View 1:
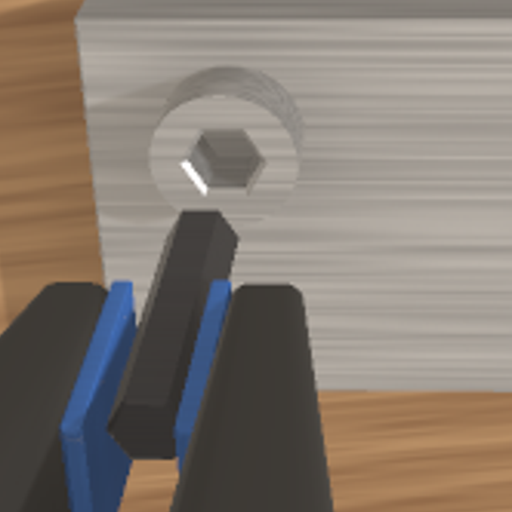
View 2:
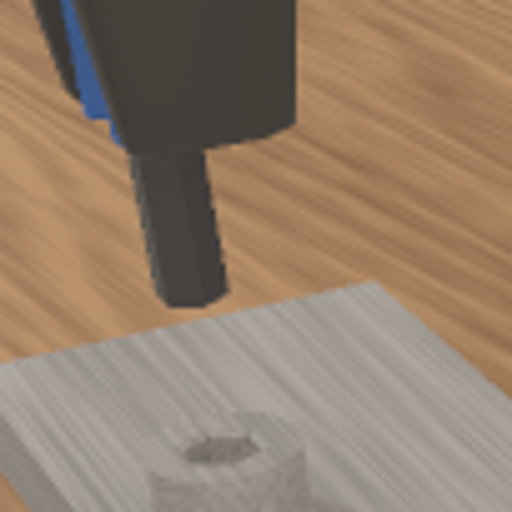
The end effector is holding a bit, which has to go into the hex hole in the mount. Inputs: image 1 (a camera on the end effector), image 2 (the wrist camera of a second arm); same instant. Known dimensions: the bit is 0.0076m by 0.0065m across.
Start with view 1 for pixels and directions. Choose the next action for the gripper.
It's lined up and straight, so push it straight in.
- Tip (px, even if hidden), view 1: (203, 235)
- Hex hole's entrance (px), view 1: (223, 162)
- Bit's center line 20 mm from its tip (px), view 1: (174, 340)
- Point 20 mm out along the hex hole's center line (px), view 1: (199, 250)
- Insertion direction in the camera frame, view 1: [0.02, -0.47, 0.88]
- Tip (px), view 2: (193, 297)
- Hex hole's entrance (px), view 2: (221, 446)
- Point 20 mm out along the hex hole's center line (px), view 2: (187, 267)
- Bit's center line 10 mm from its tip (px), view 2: (175, 202)
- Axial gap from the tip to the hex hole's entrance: 16.8 mm
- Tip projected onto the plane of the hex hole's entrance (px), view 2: (221, 446)
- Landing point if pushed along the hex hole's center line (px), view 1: (223, 162)
